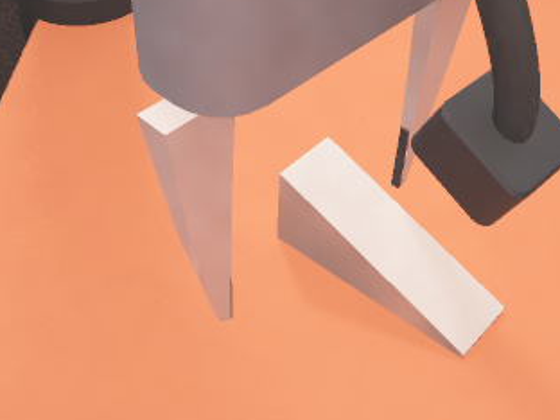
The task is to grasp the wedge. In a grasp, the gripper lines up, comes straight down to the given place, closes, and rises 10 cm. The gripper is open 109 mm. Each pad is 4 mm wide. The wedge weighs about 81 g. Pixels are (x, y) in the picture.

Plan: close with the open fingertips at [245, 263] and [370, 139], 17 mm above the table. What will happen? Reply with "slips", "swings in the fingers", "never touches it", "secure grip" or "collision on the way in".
secure grip
